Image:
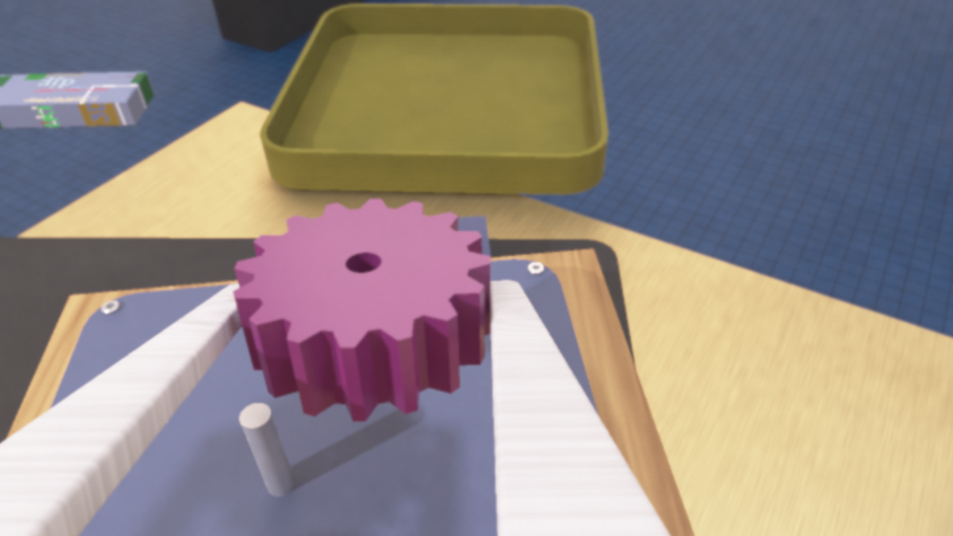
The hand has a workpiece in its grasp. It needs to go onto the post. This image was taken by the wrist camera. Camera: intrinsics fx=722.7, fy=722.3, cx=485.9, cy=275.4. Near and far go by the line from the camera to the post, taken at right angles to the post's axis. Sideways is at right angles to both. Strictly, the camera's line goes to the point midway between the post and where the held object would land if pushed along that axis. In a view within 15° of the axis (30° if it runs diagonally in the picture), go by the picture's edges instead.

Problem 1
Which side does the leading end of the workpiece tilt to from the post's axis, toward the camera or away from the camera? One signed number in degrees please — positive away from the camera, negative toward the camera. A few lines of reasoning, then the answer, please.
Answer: If it were straight, the workpiece would be seen about 44° from end-on
It's seen about 50° from end-on
Its top leans 50 - 44 = 6° away from the camera, so its leading end points toward the camera
So: -6
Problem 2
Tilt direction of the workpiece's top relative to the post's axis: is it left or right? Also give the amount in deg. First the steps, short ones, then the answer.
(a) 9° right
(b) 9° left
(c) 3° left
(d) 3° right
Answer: Leading end at (372, 332)
10 mm back along its center line: (366, 287)
If it were straight, that would be at (365, 291)
The difference has a component of 2.9 px right
At about 6.09 px/mm, that's 2.9 / 6.09 = 0.5 mm
Its top leans asin(0.5 / 10) = 3° that way, so its leading end points left
So: d
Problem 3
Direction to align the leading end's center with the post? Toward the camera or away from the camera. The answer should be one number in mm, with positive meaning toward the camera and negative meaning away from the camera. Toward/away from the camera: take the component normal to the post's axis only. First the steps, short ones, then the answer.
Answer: Leading end at (372, 332), post at (255, 415)
Gap along the axis ≈ 12.0 mm
Pushed straight on, it lands at (380, 377)
Its miss has a component of 0.7 px away from the camera
Scale that way ≈ 4.23 px/mm
Offset = 0.7 / 4.23 = 0.2 mm
So: +0.2
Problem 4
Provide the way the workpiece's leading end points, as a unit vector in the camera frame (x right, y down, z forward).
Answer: [0.01, 0.81, 0.59]
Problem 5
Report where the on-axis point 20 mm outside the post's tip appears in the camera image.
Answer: (226, 338)
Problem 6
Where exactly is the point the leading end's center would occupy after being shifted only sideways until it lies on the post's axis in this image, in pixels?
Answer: (238, 371)
